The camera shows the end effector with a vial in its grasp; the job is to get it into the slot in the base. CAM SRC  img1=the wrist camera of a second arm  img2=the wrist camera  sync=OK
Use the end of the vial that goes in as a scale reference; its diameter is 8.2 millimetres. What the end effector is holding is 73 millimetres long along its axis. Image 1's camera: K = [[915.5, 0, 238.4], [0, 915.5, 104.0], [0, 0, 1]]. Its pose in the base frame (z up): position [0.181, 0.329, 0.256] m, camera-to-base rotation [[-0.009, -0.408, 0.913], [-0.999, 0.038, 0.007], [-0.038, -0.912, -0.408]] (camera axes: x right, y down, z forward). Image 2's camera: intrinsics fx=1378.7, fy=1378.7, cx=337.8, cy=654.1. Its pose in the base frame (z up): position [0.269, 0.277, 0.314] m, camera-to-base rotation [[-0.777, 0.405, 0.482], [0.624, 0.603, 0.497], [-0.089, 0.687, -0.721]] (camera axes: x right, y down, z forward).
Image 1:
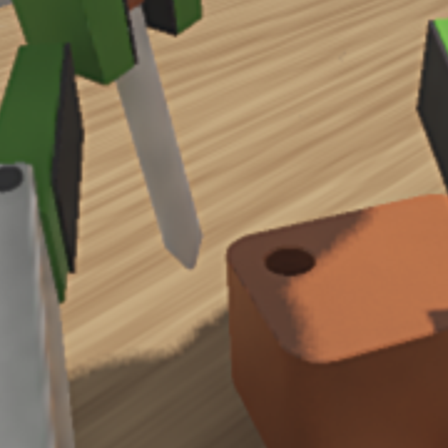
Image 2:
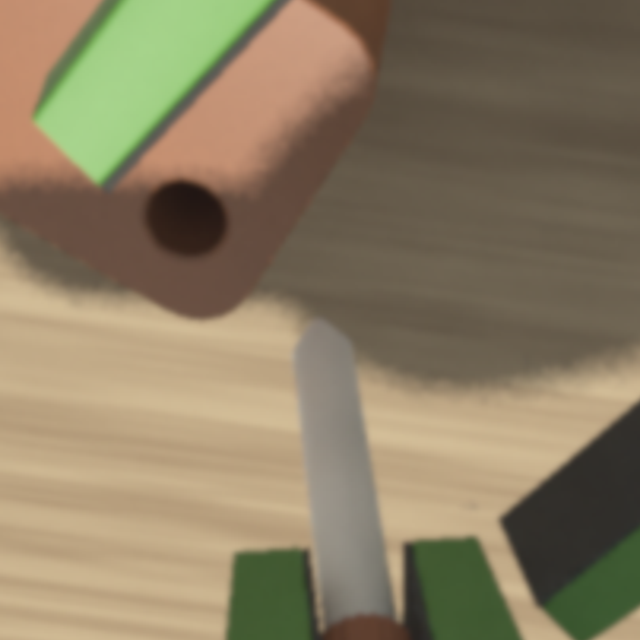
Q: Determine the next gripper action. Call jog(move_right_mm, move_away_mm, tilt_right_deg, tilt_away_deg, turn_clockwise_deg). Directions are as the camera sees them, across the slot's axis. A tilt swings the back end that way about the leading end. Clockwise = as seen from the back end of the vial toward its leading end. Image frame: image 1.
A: jog(21.3, 5.9, 9, 6, 0)
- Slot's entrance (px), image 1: [290, 260]
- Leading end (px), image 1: [191, 266]
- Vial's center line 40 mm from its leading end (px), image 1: [145, 105]
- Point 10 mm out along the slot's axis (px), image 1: [289, 220]
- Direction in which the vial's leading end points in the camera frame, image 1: [0.19, 0.85, 0.49]
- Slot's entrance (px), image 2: [185, 220]
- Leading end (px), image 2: [318, 324]
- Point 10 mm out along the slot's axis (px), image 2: [172, 256]
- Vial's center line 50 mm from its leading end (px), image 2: [353, 574]
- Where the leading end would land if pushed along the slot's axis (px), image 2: [320, 311]
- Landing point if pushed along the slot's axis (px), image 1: [191, 280]
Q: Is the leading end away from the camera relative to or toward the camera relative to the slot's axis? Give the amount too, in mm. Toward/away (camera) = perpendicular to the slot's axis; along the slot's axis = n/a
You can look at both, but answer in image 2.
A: Away, 7.1 mm
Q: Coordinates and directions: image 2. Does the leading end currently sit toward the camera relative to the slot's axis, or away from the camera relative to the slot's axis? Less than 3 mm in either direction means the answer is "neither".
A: Away
